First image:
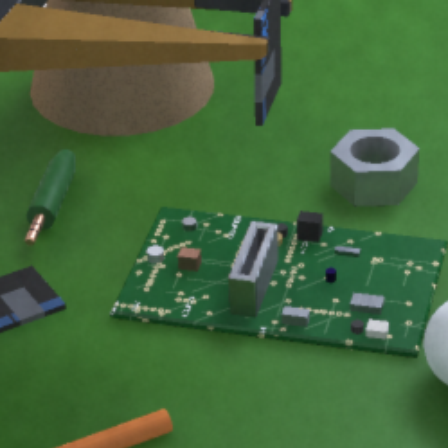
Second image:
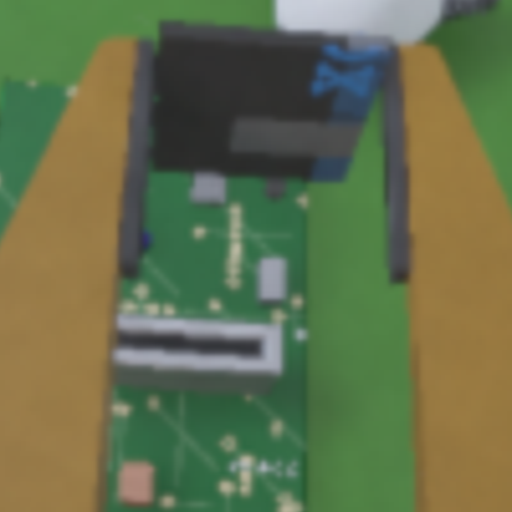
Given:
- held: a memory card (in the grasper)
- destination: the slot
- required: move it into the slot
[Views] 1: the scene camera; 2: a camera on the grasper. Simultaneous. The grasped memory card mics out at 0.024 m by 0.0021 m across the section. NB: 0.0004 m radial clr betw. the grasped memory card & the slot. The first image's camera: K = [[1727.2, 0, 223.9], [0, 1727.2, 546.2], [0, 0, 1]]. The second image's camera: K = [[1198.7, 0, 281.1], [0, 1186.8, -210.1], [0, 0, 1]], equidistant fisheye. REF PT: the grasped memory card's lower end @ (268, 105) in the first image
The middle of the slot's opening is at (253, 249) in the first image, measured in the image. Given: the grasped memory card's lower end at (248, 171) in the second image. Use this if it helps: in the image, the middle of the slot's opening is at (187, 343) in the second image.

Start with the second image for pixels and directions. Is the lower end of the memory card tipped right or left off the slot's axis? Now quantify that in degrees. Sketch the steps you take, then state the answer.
Lower end at (248, 171)
30 mm back along its center line: (273, 46)
If it were straight, that would be at (279, 45)
The difference has a component of 5.1 px left
At about 9.62 px/mm, that's 5.1 / 9.62 = 0.5 mm
Its top leans asin(0.5 / 30) = 1° that way, so its lower end points right
So: 1° right
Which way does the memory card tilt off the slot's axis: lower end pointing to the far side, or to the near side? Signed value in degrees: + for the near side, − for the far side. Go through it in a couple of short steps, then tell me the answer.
If it were straight, the memory card would be seen about 27° from end-on
It's seen about 27° from end-on
Its top leans 27 - 27 = 0°
So: 0
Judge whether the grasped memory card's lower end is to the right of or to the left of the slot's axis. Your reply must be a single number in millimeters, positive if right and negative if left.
2.9
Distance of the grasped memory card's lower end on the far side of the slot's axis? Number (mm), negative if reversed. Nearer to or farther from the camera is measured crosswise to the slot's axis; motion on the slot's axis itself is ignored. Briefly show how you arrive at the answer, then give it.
The second image: lower end at (248, 171), slot at (187, 343)
The first image: lower end at (268, 105), slot at (253, 249)
Let g be the gap along the axis, d the offset away from the second image's camera, and s the offset to the right in the second image
s ≈ 2.9 mm
In the second image it looks 22.9 mm out along the axis: 0.31 g + 0.95 d - 0.02 s = 22.9
In the first image it looks 40.3 mm out along the axis: 0.82 g - 0.23 d - 0.53 s = 40.3
Solving: g = 53.0 mm, d = 6.9 mm
So: 6.9
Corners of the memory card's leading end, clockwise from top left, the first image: (274, 83), (281, 84), (262, 126), (255, 126)
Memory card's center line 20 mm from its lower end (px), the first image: (267, 39)
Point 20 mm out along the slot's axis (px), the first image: (252, 194)
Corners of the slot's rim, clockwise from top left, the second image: (109, 328), (264, 339), (264, 356), (108, 345)
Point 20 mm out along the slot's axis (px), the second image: (195, 302)
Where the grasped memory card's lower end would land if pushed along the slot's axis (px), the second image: (213, 310)
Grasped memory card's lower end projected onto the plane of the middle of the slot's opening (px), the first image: (269, 259)
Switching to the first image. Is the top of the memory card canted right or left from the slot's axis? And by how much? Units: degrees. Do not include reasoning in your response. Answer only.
0°
